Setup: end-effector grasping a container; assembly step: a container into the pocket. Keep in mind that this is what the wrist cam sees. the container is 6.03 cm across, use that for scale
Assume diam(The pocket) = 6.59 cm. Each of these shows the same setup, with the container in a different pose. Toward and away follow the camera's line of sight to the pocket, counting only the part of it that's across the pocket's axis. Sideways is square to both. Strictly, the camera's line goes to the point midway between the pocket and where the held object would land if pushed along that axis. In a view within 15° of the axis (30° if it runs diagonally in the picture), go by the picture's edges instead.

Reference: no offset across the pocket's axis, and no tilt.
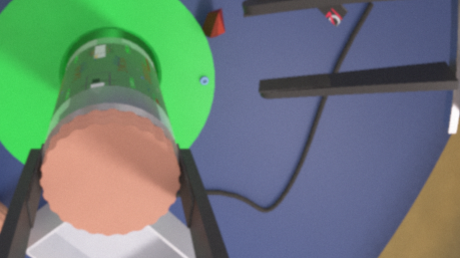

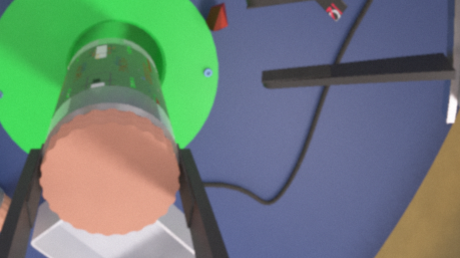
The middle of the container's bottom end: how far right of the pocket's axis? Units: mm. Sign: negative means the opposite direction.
-3.1
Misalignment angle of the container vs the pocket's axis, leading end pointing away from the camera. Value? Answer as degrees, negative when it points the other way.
0

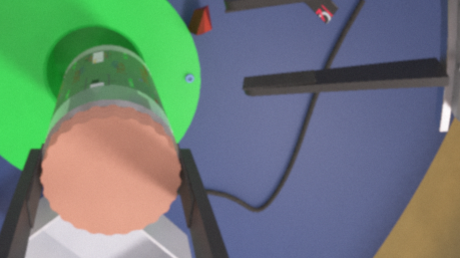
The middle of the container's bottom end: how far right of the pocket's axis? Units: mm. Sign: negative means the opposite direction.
9.5
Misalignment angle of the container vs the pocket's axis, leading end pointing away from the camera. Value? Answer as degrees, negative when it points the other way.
4

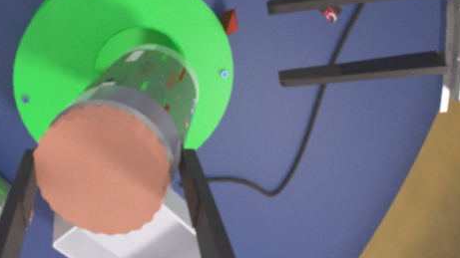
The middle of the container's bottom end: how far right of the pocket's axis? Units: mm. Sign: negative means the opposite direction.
3.7
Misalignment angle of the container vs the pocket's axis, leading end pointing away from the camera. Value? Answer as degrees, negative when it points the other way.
11

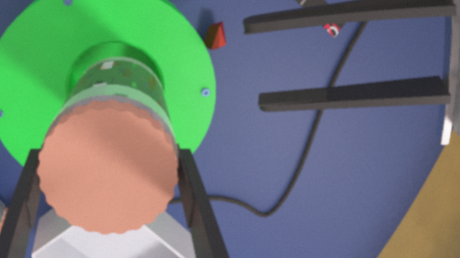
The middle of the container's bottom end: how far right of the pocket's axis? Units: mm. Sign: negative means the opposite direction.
2.5
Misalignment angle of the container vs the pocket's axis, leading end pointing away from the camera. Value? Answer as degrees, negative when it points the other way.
9

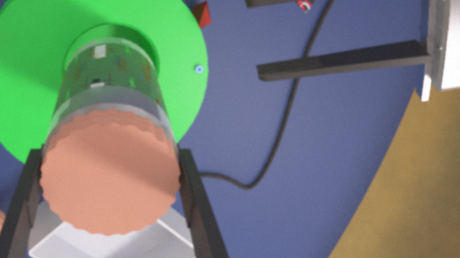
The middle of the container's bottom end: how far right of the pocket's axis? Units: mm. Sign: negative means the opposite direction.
-3.8
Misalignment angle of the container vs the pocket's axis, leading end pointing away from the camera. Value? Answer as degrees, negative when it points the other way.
5

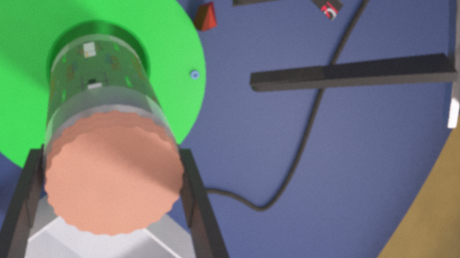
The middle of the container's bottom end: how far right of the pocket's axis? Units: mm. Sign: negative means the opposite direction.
-0.4
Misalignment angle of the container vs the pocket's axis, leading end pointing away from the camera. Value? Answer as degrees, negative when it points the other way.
-1

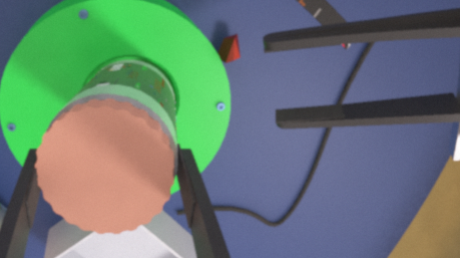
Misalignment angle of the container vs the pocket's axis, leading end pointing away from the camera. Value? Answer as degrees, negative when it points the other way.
11
